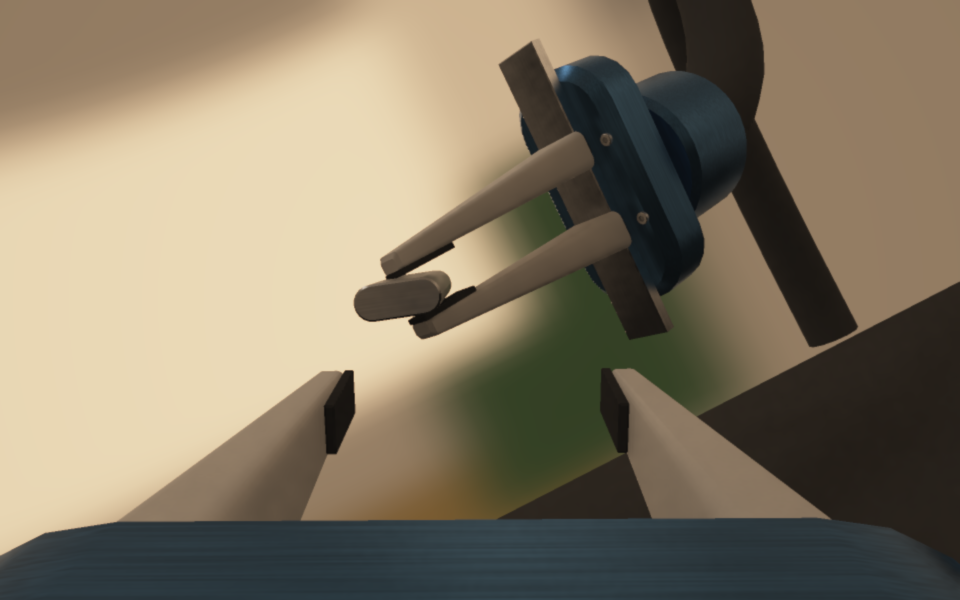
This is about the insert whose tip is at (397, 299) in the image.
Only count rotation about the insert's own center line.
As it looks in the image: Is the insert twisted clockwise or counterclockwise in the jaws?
clockwise

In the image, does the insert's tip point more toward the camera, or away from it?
toward
